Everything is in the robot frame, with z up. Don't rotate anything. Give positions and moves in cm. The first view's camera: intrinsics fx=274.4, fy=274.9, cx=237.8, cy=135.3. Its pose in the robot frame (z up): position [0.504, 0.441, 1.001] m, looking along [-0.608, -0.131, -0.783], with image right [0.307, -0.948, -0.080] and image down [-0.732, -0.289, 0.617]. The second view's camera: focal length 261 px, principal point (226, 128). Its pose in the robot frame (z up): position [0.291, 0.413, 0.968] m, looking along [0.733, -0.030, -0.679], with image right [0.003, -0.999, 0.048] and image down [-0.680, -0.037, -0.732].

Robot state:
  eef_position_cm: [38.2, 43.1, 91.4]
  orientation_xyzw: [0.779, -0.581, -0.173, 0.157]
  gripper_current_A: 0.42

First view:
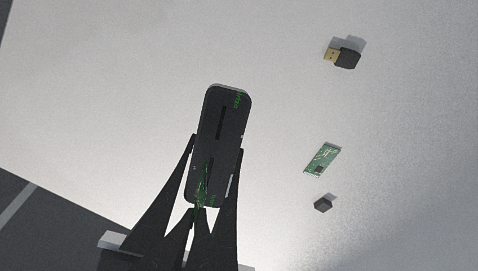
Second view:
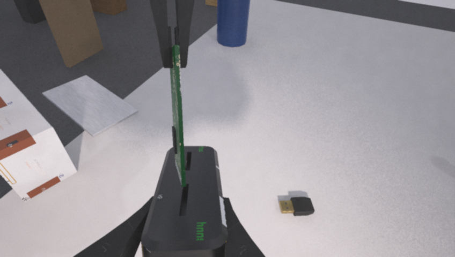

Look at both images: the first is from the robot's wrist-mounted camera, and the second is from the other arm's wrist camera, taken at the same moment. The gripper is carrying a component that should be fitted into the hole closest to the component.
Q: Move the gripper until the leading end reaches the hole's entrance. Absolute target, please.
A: [37.7, 42.9, 90.4]
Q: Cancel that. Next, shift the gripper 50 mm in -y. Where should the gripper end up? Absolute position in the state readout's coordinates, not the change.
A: [38.2, 38.1, 91.4]
